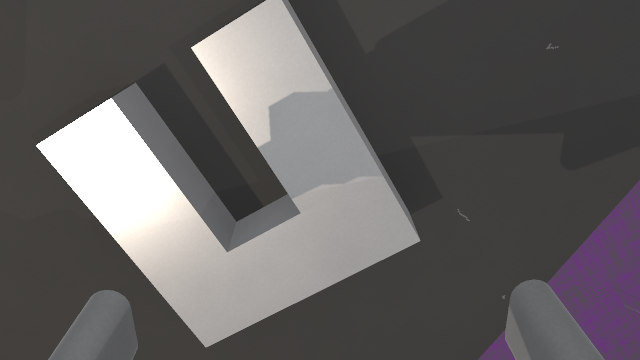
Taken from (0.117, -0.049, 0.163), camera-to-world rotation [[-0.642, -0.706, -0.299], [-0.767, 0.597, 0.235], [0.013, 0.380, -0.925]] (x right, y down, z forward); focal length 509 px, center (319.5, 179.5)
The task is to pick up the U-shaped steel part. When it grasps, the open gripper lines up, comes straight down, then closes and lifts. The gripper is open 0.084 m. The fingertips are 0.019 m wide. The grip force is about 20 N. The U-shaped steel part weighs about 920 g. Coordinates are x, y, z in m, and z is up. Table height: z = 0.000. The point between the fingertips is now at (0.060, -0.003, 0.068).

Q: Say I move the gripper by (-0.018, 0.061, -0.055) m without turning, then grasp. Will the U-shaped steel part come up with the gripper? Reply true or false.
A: false

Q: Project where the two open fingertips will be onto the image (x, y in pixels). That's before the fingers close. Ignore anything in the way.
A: (106, 345) and (336, 340)

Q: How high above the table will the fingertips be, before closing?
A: 0.013 m

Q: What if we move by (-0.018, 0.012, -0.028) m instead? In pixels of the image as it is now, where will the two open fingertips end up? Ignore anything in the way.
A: (185, 321) and (471, 314)

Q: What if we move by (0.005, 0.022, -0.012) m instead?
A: (76, 325) and (406, 317)
